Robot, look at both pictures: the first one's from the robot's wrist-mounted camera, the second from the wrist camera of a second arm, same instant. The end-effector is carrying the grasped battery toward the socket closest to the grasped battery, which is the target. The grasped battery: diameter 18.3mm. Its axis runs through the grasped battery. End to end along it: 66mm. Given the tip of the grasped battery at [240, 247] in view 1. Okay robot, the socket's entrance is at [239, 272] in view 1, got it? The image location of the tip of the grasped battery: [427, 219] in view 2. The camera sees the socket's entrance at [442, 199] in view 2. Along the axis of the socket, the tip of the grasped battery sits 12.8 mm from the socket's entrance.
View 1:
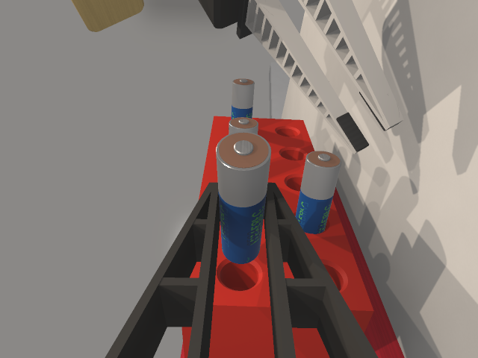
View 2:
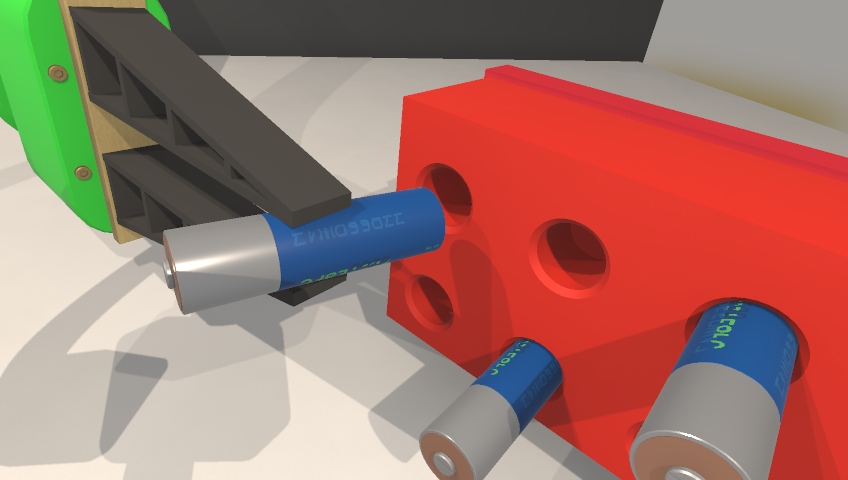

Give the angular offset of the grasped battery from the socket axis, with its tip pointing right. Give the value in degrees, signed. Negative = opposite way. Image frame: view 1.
1.1

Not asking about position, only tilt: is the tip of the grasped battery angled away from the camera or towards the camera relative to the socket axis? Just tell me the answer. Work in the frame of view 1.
Away

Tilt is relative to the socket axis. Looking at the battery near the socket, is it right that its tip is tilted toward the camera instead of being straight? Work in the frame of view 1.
No

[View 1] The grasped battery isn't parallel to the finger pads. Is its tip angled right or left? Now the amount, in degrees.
0.8° left

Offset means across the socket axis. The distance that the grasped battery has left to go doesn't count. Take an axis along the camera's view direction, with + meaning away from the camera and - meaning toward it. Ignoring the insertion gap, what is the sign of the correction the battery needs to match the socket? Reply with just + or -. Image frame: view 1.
-

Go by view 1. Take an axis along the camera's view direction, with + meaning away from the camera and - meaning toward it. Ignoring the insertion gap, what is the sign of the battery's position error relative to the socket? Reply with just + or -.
+

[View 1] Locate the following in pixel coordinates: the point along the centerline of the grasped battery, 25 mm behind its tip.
[241, 217]

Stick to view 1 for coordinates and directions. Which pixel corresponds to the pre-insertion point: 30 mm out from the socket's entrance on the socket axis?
[242, 226]

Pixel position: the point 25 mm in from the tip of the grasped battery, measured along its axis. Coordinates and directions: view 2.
[346, 236]

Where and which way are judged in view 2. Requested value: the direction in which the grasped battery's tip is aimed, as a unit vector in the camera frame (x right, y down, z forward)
[0.83, -0.20, 0.52]

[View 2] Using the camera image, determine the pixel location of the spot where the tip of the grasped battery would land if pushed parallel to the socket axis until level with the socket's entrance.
[454, 205]

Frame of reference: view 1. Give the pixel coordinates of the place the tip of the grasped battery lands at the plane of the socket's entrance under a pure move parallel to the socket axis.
[239, 265]

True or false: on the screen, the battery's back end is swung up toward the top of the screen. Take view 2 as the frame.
True

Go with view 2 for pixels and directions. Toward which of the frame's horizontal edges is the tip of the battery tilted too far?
Toward the bottom edge

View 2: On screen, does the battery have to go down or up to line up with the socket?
Up
